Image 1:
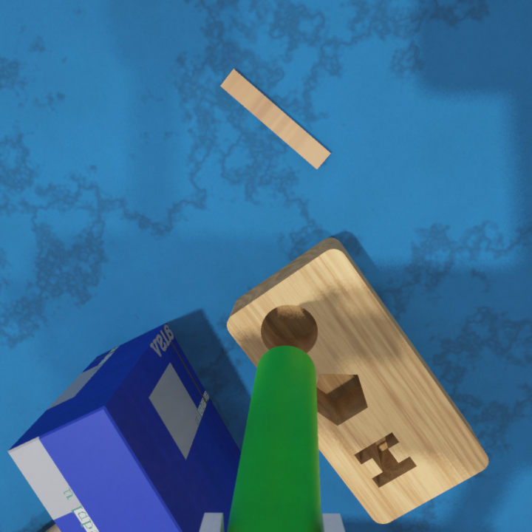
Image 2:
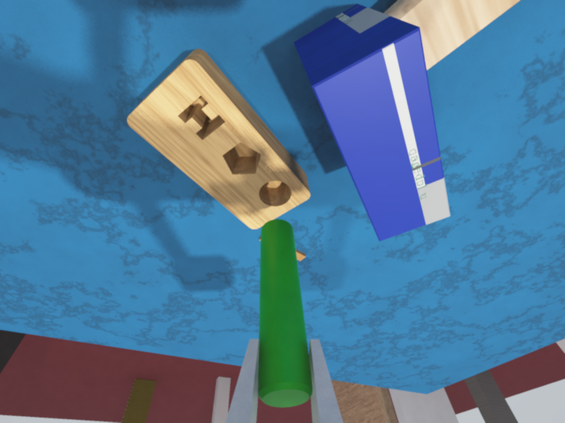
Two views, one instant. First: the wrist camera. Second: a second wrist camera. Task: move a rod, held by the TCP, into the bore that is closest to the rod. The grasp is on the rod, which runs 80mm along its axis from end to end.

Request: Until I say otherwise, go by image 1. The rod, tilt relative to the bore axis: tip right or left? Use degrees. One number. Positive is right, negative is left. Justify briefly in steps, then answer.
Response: Tip at x=286, y=370
50 mm back along its center line: x=278, y=482
If it were straight, that would be at x=277, y=470
The difference has a component of 1.1 px right
At about 4.75 px/mm, that's 1.1 / 4.75 = 0.2 mm
Its back end leans asin(0.2 / 50) = 0° that way
Answer: 0
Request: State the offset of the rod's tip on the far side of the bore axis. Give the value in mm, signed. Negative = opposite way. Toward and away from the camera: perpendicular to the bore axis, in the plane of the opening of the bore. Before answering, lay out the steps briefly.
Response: Image 1: tip at x=286, y=370, bore at x=289, y=331
Image 2: tip at x=277, y=230, bore at x=275, y=194
Let g be the gap along the axis, d the offset away from image 1's camera, and s the offset to the right in image 1
s ≈ 0.1 mm
In image 1 it looks 11.5 mm out along the axis: 0.35 g + 0.94 d = 11.5
In image 2 it looks 19.6 mm out along the axis: 0.61 g - 0.79 d - 0.07 s = 19.6
Solving: g = 32.4 mm, d = 0.2 mm
Answer: 0.2
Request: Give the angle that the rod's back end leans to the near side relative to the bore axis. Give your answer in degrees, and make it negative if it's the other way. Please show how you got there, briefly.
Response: If it were straight, the rod would be seen about 24° from end-on
It's seen about 28° from end-on
Its back end leans 28 - 24 = 4° to the far side, so its tip points to the near side
Answer: -4
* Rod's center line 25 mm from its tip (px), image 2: x=278, y=265
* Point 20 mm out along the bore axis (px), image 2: x=276, y=215
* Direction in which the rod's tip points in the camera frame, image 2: [-0.05, -0.61, 0.79]
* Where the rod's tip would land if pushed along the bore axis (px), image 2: x=275, y=193
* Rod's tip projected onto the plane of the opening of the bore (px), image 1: x=289, y=332
